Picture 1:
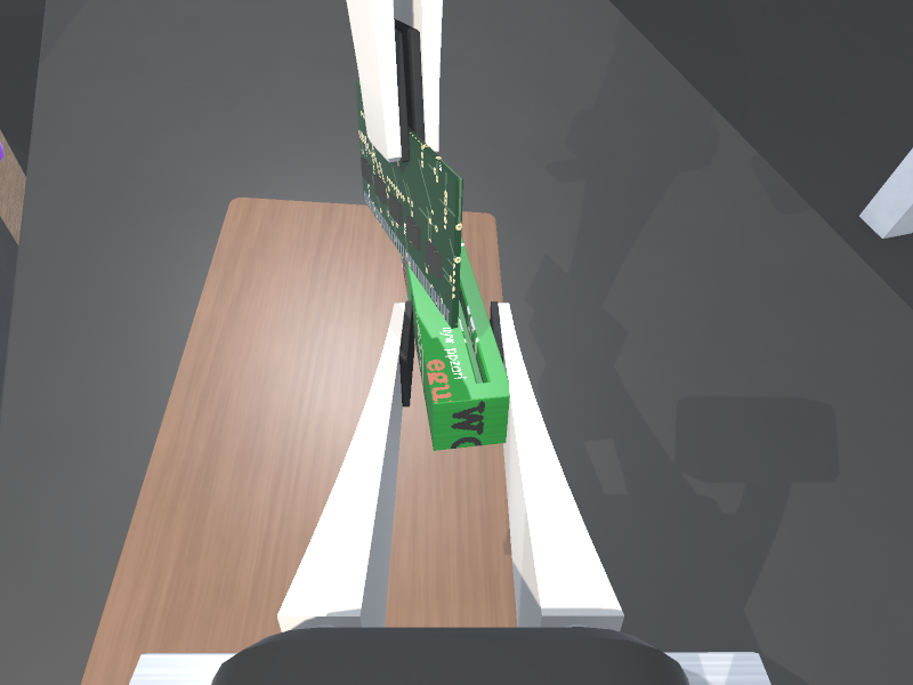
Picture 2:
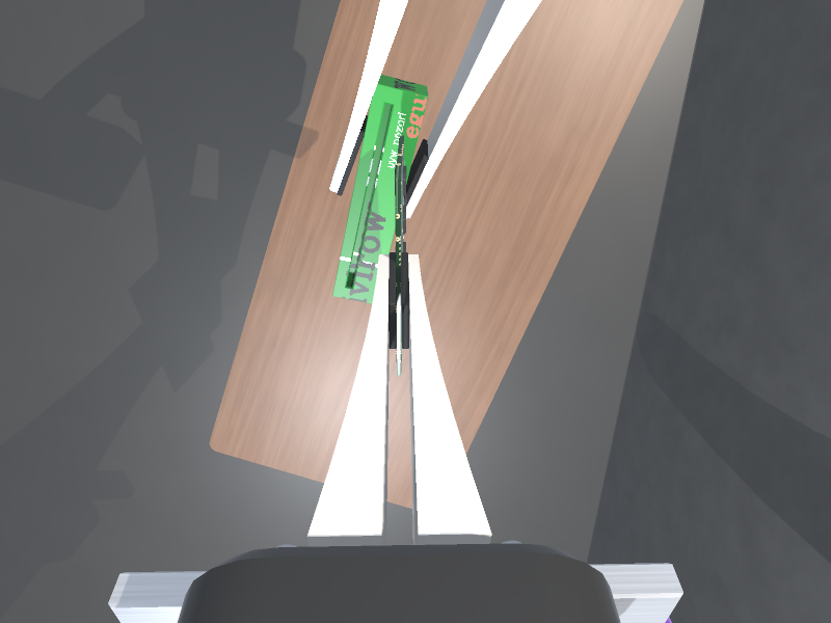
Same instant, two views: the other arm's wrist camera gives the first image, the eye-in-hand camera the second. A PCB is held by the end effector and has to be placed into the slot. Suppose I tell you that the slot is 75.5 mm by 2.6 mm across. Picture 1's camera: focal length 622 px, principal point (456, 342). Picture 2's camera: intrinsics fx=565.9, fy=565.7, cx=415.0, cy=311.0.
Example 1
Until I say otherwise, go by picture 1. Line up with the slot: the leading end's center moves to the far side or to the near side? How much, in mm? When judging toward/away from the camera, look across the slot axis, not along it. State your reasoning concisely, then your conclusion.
Picture 1: leading end at (403, 253), slot at (457, 290)
Picture 2: leading end at (401, 235), slot at (367, 204)
Let g be the gap along the axis, d the offset away from picture 1's camera, and s the offset to the right in picture 1
s ≈ -14.9 mm
In picture 1 it looks 9.7 mm out along the axis: 0.82 g + 0.57 d + 0.03 s = 9.7
In picture 2 it looks 9.1 mm out along the axis: 0.4 g + 0.9 d - 0.17 s = 9.1
Solving: g = 10.6 mm, d = 2.6 mm
=> near side, 2.6 mm

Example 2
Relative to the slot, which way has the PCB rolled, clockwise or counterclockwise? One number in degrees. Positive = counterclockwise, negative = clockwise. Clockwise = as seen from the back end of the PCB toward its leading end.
13

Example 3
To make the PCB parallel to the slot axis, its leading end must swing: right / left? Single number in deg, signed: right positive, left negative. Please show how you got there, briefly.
Leading end at (403, 253)
20 mm back along its center line: (401, 184)
If it were straight, that would be at (400, 185)
The difference has a component of 1.0 px right
At about 3.97 px/mm, that's 1.0 / 3.97 = 0.3 mm
Its back end leans asin(0.3 / 20) = 1° that way, so its leading end points left
=> 1

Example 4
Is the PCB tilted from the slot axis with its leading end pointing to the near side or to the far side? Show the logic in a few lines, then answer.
If it were straight, the PCB would be seen about 59° from end-on
It's seen about 61° from end-on
Its back end leans 61 - 59 = 2° to the far side, so its leading end points to the near side
=> near side
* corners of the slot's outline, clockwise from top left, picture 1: (435, 226), (443, 226), (487, 379), (477, 380)
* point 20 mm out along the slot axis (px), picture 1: (458, 227)
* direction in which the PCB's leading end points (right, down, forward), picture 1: [-0.03, 0.80, 0.60]
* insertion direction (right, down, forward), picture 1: [-0.02, 0.77, 0.63]
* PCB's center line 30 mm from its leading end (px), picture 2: (399, 278)
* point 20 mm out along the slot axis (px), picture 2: (364, 227)
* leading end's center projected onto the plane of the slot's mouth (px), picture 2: (401, 222)
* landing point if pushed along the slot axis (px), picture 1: (404, 286)
